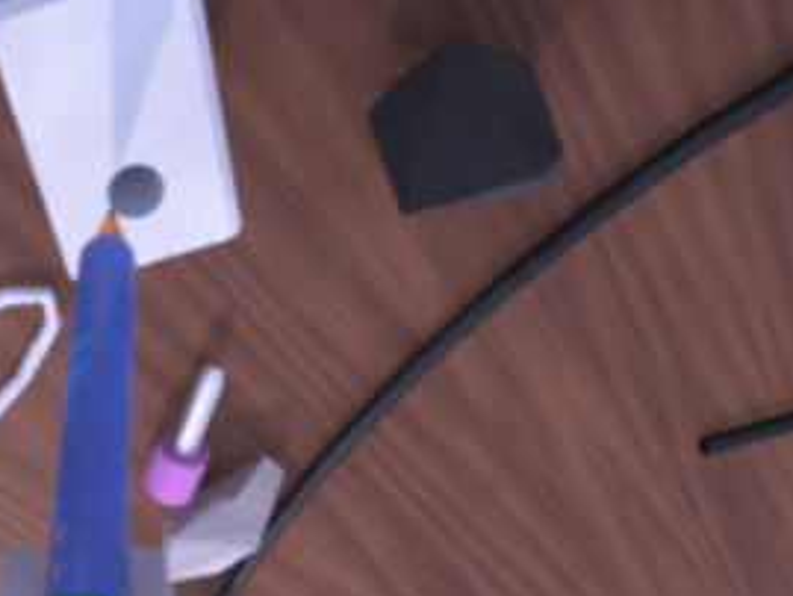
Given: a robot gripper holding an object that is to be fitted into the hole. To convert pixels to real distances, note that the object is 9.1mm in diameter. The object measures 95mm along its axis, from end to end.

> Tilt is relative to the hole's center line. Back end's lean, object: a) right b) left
b
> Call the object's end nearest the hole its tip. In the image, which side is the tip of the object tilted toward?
Right
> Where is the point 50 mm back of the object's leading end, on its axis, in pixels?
x=97, y=408
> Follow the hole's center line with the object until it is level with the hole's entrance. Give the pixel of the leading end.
x=109, y=201
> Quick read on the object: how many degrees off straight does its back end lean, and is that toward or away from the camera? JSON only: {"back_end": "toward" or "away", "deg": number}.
{"back_end": "toward", "deg": 3}
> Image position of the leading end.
x=111, y=211
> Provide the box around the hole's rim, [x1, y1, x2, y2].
[106, 164, 164, 218]
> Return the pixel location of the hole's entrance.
x=135, y=192
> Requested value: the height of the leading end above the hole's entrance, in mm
3 mm
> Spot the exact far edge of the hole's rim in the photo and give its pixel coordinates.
x=141, y=217
